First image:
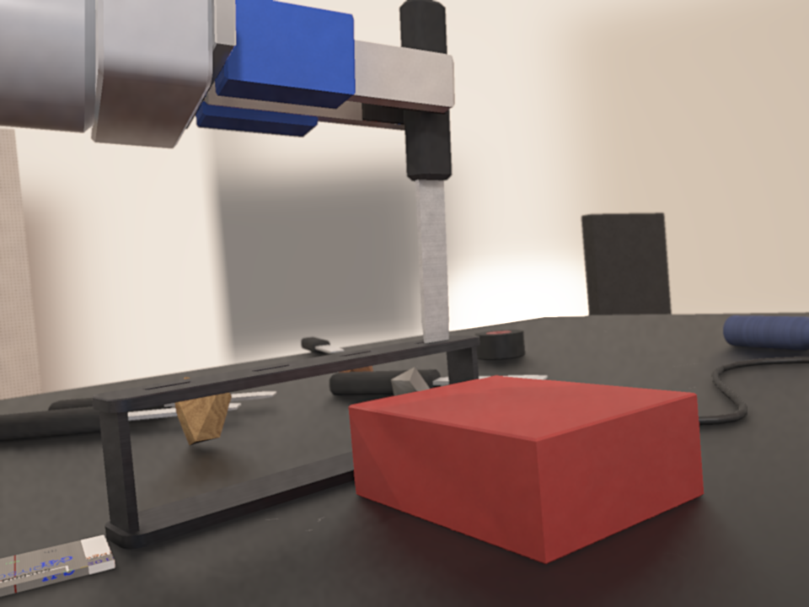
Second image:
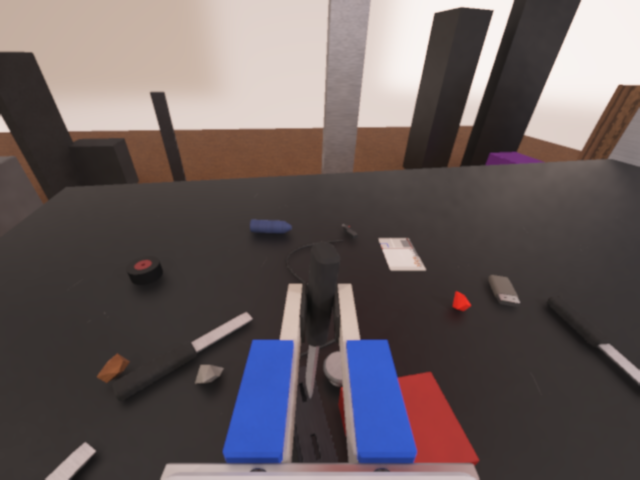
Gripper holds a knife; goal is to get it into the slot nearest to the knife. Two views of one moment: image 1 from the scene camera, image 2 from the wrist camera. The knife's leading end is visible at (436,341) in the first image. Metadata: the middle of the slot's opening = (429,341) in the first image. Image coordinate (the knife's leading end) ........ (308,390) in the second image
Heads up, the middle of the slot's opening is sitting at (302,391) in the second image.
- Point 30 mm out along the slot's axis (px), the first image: (423,268)
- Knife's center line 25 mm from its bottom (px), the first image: (433,279)
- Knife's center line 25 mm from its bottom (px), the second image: (310,371)
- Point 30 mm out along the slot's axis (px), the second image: (302,369)
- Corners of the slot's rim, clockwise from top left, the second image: (298,383), (302,382), (307,400), (303,401)
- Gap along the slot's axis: 0.2 mm
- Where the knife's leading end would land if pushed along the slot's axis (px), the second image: (308,390)
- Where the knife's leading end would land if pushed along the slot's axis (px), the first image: (436,341)

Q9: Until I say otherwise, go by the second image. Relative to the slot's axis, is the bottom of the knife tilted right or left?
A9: Left

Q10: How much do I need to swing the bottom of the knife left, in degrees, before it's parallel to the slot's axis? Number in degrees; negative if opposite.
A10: -3

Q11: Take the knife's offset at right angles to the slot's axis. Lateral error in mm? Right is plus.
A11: 4.3 mm

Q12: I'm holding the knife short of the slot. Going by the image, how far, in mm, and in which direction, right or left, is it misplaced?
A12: 4.3 mm, right

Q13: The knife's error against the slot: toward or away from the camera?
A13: Away

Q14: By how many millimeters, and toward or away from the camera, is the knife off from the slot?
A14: 1.1 mm away from the camera.

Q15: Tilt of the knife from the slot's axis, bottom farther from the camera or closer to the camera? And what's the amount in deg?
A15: 1 deg closer

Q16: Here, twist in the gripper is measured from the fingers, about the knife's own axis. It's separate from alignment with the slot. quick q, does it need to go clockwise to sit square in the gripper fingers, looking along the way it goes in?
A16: yes

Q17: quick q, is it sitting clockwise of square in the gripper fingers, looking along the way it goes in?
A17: no
